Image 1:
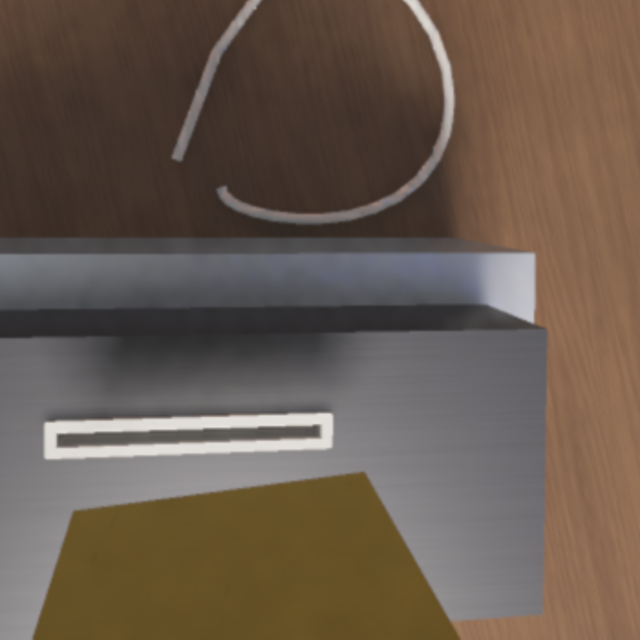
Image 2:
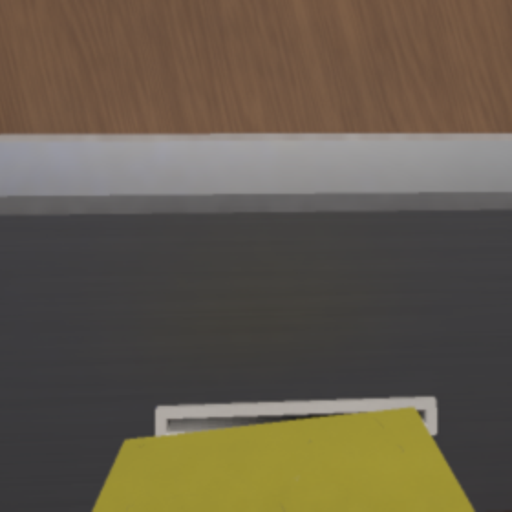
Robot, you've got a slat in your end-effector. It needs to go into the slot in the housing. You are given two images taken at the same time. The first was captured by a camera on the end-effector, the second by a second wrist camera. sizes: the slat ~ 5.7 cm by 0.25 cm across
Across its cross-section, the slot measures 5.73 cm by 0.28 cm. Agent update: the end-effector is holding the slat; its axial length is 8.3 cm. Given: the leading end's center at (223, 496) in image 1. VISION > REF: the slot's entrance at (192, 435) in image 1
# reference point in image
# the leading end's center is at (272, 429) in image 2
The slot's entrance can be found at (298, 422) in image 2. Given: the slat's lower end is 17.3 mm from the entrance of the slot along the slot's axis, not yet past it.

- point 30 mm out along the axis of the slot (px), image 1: (189, 493)
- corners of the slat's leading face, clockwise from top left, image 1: (73, 510), (364, 471), (365, 483), (74, 522)
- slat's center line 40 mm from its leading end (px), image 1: (238, 628)
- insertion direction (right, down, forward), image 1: [-0.13, -0.02, 0.99]
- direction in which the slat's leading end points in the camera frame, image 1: [-0.15, -0.06, 0.99]
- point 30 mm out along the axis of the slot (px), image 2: (310, 494)
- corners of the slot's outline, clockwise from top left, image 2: (167, 420), (425, 410), (425, 423), (166, 433)
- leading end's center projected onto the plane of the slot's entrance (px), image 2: (269, 394)
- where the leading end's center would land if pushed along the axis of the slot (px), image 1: (221, 462)
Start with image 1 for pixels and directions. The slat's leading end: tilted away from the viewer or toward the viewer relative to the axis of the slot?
toward
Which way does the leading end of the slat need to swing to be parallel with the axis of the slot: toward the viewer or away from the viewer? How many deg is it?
away, 2°
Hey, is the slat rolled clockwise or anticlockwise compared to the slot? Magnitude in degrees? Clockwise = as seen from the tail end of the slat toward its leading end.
anticlockwise, 5°
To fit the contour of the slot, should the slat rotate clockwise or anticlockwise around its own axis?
clockwise
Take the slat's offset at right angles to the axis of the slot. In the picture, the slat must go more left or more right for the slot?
More left
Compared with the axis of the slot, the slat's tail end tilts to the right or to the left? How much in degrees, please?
right, 1°
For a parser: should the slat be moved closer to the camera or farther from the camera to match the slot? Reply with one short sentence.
It should be moved closer to the camera.
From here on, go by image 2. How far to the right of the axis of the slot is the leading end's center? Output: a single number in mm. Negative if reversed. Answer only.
-5.5
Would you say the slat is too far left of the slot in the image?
Yes
